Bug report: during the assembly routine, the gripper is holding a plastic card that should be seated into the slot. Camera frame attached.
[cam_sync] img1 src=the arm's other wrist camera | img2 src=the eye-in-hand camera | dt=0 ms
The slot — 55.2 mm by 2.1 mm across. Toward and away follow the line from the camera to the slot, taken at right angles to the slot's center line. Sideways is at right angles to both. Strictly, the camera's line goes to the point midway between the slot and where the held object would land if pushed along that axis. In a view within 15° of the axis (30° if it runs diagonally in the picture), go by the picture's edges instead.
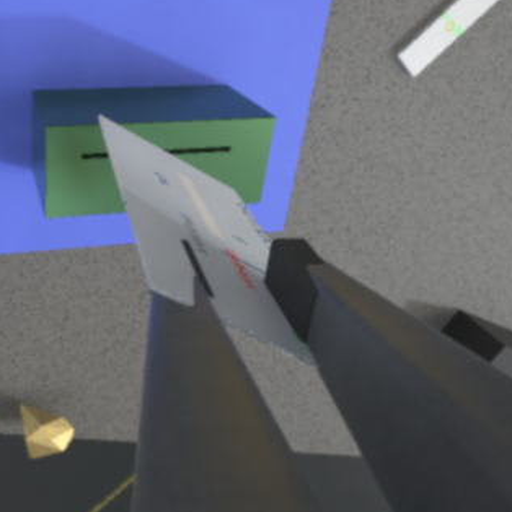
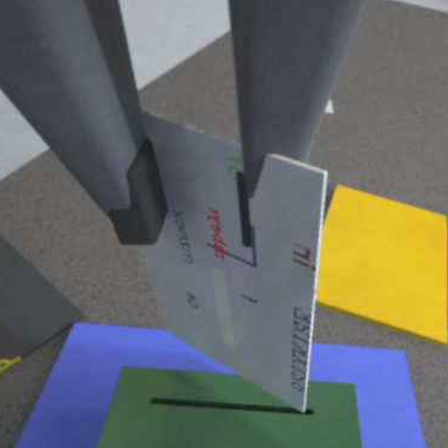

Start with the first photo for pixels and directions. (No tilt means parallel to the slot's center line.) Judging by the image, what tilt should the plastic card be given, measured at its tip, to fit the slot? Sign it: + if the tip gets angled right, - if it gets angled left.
-5°

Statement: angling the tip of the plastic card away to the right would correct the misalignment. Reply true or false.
false

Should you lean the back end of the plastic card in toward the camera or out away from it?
away

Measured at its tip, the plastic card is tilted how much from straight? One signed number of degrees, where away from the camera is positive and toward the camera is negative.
+5°

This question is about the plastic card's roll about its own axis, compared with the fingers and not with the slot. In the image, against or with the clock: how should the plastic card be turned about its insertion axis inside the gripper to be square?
against the clock

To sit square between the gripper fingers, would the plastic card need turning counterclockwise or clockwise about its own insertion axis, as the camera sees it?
Counterclockwise

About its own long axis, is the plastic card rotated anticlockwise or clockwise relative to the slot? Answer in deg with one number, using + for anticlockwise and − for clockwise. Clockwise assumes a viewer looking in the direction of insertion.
-30

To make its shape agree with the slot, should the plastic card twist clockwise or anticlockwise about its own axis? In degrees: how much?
Anticlockwise, 30 degrees

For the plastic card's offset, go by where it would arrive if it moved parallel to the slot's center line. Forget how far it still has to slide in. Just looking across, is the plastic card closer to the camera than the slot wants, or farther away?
closer
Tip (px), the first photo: (168, 154)
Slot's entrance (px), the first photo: (158, 152)
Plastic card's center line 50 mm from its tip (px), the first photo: (214, 237)
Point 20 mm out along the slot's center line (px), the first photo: (178, 177)
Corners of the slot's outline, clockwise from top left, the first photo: (82, 153), (230, 146), (229, 151), (82, 159)
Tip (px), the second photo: (231, 368)
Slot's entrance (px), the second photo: (233, 406)
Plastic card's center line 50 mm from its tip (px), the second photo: (214, 263)
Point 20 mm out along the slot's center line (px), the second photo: (236, 378)
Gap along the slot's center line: 14.4 mm
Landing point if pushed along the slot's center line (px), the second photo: (229, 389)
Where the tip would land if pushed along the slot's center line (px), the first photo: (154, 137)
